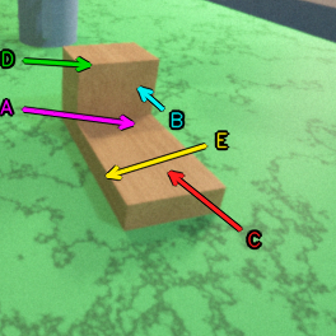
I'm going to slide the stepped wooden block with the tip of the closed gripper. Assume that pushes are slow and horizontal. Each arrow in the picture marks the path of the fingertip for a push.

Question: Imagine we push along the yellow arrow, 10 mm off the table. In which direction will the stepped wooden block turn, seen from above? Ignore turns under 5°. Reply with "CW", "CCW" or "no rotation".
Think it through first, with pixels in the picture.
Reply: The push goes from (204, 146) to (108, 175).
In the picture, it goes mostly left.
The center of mass is at (117, 115). Projected to the push's height, it's at (116, 129).
The push's line passes below the center of mass.
Pushing left, below the center of mass, turns it clockwise.
Answer: CW
